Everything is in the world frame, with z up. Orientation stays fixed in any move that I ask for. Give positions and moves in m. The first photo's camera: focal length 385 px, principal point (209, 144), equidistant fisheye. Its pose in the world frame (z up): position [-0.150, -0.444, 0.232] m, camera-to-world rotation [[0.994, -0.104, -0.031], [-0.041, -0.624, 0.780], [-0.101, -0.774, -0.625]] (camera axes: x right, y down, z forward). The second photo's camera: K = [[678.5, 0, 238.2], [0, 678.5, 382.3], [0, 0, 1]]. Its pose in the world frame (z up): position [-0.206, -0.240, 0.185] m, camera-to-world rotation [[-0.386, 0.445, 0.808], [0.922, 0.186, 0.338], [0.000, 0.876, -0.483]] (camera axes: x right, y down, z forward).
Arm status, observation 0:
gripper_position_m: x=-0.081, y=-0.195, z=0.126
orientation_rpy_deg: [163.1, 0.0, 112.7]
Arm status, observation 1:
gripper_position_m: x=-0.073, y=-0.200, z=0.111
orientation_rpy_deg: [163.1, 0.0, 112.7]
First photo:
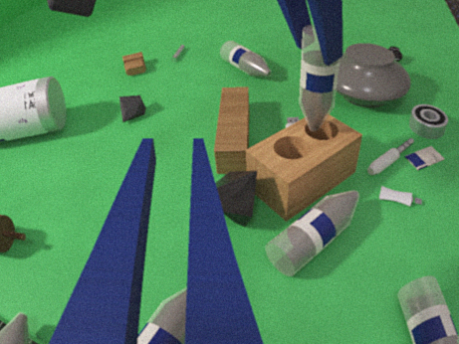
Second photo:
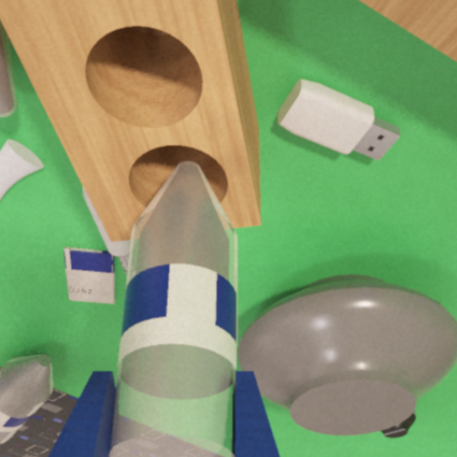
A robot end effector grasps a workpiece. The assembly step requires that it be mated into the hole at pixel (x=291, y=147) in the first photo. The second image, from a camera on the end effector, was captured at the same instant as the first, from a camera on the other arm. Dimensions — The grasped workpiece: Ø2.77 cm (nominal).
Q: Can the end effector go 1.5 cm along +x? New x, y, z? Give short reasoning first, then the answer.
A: Now at x=-0.073, y=-0.200, z=0.111
Move by x=0.015, y=0.000, z=0.000
x: -0.073 + 0.015 = -0.058
y: -0.200 + 0.000 = -0.200
z: 0.111 + 0.000 = 0.111
Final answer: x=-0.058, y=-0.200, z=0.111

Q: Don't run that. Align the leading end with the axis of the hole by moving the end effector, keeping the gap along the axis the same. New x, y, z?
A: x=-0.096, y=-0.219, z=0.111
